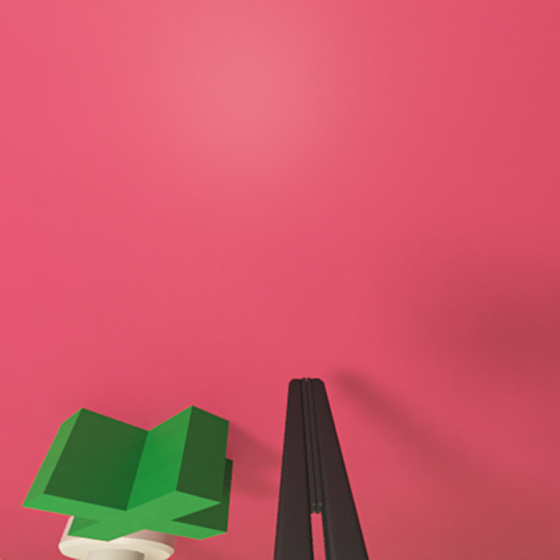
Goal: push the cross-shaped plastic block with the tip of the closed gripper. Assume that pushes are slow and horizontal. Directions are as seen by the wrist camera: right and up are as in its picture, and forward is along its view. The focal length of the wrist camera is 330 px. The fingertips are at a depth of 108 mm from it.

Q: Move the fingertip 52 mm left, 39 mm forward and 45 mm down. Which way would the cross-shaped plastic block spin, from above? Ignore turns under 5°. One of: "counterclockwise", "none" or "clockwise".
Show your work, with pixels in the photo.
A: The push goes from (305, 383) to (180, 458).
In the photo, it goes mostly left.
The center of mass is at (146, 479).
The push's line passes through the center of mass.
Pushing left, through the center of mass, slides it with almost no turn.
Answer: none
